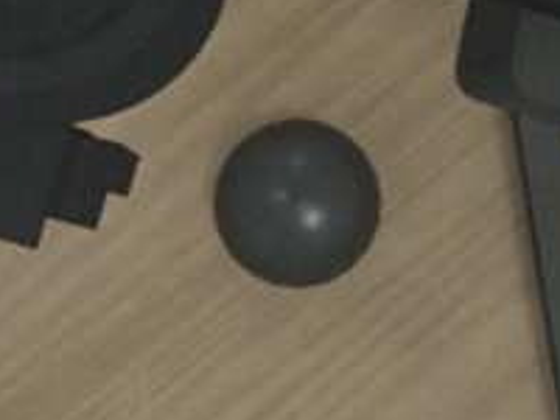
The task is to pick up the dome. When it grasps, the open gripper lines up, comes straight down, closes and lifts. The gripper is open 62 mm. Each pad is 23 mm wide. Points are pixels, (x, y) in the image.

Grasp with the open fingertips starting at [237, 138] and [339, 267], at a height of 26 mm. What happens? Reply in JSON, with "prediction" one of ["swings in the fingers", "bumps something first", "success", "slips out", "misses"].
{"prediction": "slips out"}
